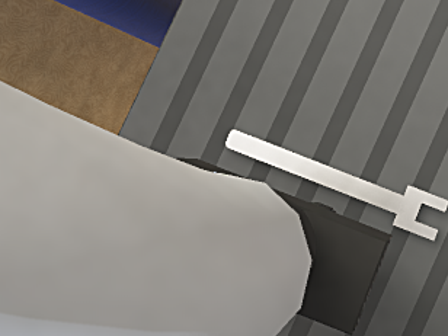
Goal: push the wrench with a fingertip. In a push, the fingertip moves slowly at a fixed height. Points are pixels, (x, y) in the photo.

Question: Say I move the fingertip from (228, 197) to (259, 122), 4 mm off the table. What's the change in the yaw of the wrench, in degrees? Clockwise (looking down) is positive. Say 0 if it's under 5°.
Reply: 19
